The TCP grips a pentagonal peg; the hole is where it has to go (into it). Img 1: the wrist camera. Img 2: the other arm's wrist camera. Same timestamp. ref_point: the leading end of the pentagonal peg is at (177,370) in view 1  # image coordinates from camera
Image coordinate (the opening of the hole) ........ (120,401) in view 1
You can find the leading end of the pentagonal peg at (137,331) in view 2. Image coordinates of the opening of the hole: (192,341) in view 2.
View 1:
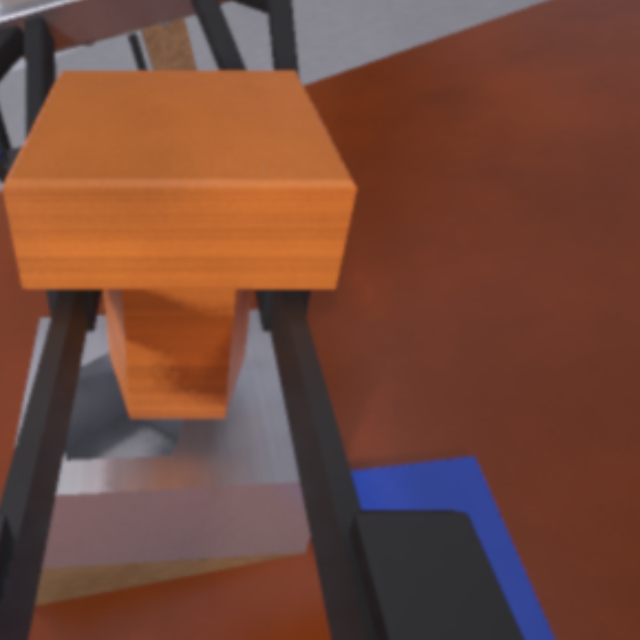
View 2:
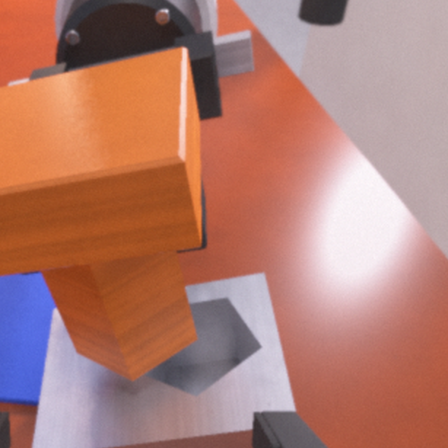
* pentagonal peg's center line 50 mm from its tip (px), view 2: (93,201)
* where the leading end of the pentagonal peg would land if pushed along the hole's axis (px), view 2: (144,352)
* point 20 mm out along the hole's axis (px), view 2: (181,297)
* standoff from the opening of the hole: 1.00 cm

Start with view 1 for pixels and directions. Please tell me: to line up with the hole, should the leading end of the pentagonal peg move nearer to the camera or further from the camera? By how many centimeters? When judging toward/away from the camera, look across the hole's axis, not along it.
nearer, 0.14 cm
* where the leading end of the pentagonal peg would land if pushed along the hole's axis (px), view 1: (177,394)

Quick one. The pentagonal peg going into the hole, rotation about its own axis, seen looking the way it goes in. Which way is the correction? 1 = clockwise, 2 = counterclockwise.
2

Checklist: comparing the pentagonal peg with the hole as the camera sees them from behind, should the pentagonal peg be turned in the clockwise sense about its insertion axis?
No
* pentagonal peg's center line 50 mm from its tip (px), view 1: (178,215)
